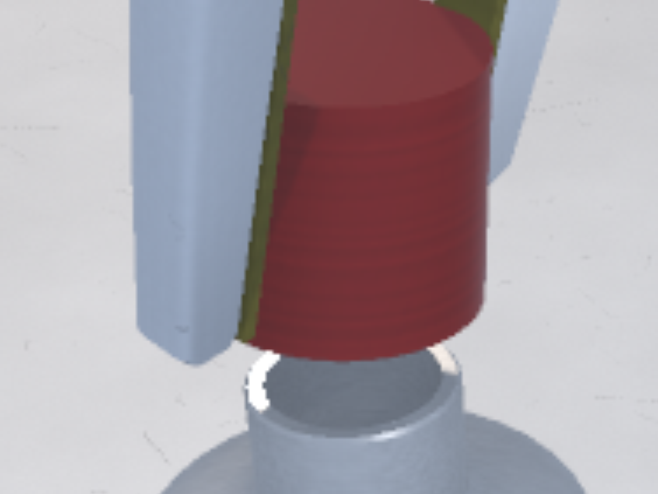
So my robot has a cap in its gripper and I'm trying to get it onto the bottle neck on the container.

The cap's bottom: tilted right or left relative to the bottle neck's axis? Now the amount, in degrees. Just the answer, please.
left, 5°

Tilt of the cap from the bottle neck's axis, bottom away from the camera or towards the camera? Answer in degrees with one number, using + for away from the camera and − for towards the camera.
-3

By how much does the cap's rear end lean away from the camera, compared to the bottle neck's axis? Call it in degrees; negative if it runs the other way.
3

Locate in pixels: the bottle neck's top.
[352, 379]

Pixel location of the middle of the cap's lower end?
[340, 292]

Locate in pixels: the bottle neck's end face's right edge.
[461, 369]

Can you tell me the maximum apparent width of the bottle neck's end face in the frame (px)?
219 px

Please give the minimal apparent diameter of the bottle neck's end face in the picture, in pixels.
117 px

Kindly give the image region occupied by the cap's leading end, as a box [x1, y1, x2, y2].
[193, 226, 485, 363]

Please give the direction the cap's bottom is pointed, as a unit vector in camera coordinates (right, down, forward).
[-0.07, 0.83, 0.56]

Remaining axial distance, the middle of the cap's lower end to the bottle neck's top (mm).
8.2 mm

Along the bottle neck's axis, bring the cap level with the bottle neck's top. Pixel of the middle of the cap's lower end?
[347, 374]

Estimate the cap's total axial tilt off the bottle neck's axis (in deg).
5°
